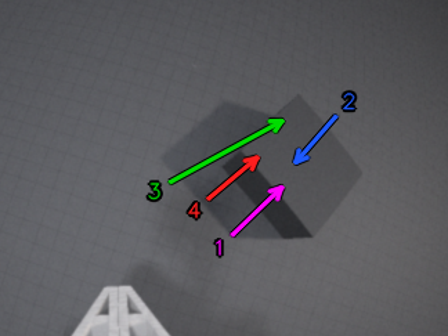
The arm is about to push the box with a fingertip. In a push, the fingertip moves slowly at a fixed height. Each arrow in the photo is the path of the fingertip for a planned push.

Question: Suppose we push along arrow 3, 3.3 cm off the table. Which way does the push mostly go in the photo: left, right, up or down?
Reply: right

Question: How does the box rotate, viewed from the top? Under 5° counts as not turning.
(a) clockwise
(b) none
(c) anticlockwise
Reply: a
